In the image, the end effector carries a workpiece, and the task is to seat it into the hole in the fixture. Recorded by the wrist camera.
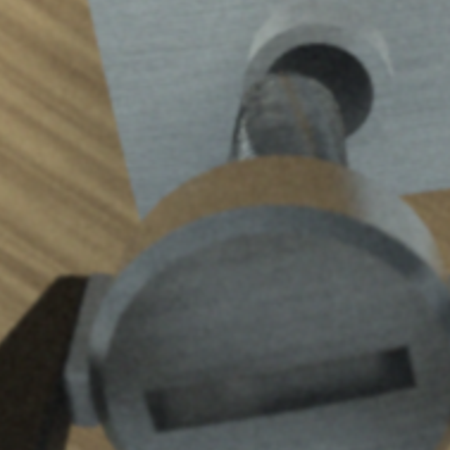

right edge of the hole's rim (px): (373, 99)
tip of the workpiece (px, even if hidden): (289, 120)
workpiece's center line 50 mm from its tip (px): (284, 243)
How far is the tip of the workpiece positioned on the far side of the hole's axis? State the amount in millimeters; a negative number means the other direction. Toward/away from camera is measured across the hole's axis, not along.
3
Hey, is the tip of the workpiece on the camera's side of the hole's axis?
no
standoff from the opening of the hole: 3 mm
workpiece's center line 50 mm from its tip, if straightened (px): (266, 309)
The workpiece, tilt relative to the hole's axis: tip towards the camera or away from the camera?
away
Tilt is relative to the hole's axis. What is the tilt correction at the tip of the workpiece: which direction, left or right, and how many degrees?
Right, 2°
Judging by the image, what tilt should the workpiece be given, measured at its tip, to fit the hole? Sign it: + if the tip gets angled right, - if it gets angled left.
2°
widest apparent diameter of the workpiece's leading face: 96 px
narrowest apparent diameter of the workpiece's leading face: 91 px
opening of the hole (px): (317, 95)
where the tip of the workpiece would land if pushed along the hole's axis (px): (290, 112)
